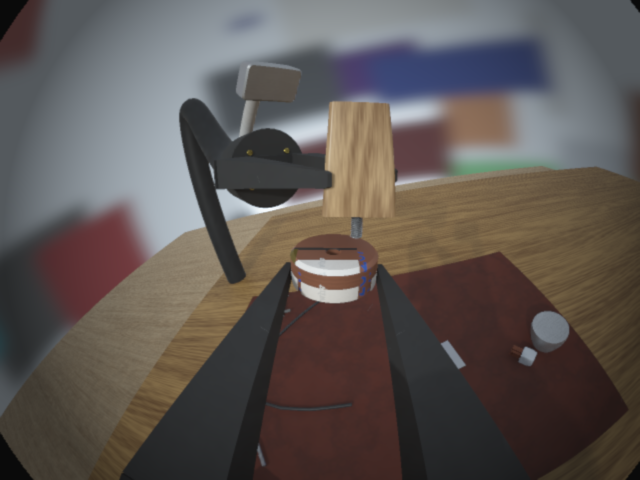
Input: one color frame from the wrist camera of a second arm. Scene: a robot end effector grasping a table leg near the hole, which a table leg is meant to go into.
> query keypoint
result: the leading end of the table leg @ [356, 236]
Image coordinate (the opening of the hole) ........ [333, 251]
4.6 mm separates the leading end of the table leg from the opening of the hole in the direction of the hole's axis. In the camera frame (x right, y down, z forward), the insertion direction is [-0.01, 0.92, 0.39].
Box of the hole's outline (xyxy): [326, 248, 340, 254]
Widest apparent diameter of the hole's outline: 14 px
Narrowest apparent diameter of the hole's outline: 6 px
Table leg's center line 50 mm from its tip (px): [358, 134]
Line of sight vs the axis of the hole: 64 degrees
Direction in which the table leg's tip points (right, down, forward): [0.01, 0.94, 0.34]
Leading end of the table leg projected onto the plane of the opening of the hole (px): [355, 244]
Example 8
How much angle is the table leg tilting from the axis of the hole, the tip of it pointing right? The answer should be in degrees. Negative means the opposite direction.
1
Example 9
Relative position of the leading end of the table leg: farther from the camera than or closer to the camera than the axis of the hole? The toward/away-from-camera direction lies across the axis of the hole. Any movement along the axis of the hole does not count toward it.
Farther
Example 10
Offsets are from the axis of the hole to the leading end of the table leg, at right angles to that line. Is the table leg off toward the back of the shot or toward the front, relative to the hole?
Toward the back
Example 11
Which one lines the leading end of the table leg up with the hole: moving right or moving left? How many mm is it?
Left, 11.1 mm
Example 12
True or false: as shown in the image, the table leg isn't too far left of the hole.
True
